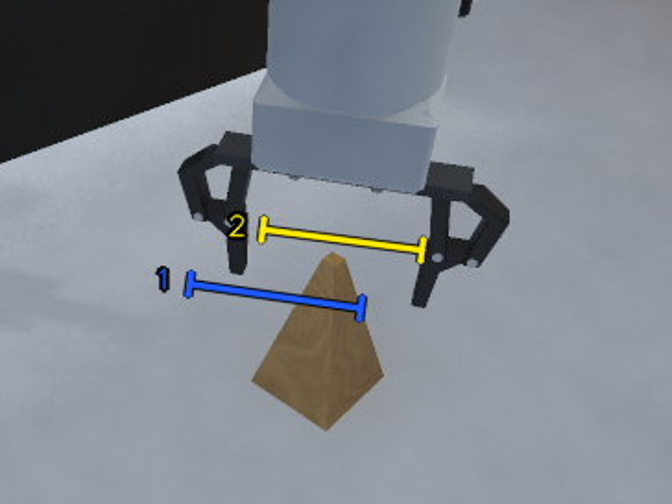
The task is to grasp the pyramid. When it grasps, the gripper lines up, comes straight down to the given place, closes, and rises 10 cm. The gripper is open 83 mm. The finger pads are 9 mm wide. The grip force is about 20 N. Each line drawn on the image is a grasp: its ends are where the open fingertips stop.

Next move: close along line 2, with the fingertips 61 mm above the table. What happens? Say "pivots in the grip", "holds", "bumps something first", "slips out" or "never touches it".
never touches it
